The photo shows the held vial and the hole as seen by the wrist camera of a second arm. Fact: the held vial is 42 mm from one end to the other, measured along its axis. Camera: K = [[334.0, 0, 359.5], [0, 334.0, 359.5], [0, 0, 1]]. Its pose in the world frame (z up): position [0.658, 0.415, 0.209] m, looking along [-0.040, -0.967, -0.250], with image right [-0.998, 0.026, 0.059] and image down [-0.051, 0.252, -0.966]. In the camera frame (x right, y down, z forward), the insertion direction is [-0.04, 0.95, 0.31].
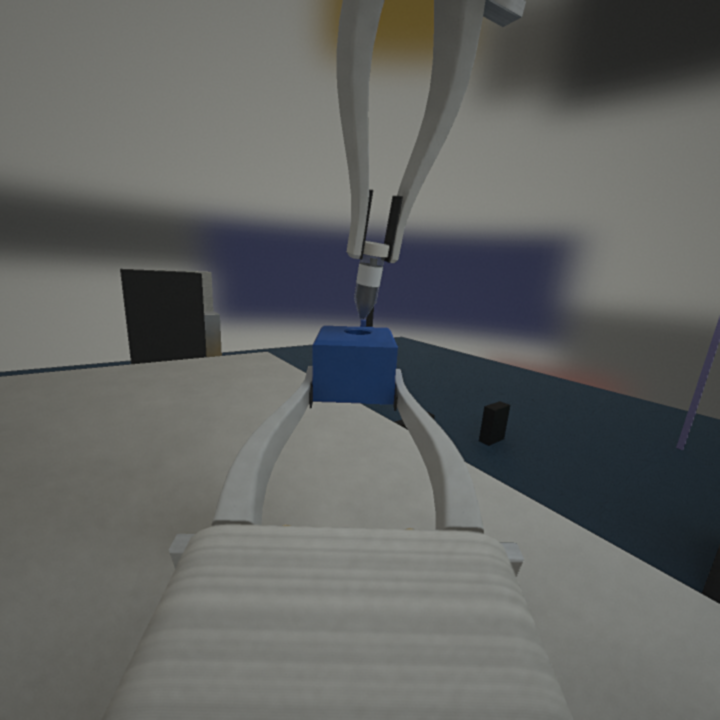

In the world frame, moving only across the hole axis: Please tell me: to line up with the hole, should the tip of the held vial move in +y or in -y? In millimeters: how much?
Can't tell exactly from this view: somewhere between 10 mm -y and 1 mm +y. I'd look again from closer, or from another side.
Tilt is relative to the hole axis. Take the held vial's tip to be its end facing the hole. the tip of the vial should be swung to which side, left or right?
right
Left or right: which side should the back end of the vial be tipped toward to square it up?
Left
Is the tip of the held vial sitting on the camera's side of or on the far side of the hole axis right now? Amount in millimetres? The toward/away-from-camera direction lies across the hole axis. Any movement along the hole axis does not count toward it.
Unclear from this view: probably between 7 mm to the camera's side and 4 mm to the far side. A closer look or another angle would help.
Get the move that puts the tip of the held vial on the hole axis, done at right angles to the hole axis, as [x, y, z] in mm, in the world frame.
[1.8, -0.6, 0.0]
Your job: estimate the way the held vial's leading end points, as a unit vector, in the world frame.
[0.10, -0.15, -0.98]
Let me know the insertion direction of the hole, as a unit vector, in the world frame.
[-0.02, -0.06, -1.00]
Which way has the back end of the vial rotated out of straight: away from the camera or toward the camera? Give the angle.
Toward the camera, 5.2°
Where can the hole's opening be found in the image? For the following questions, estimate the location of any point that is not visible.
[358, 331]
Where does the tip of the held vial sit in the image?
[361, 319]
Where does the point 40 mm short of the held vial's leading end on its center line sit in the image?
[374, 247]
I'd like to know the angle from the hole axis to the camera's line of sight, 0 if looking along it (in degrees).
76.8°
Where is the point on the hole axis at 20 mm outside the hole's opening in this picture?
[359, 296]
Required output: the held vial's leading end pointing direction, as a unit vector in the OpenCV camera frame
[-0.16, 0.91, 0.39]
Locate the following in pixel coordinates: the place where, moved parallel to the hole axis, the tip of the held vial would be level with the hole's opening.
[361, 331]
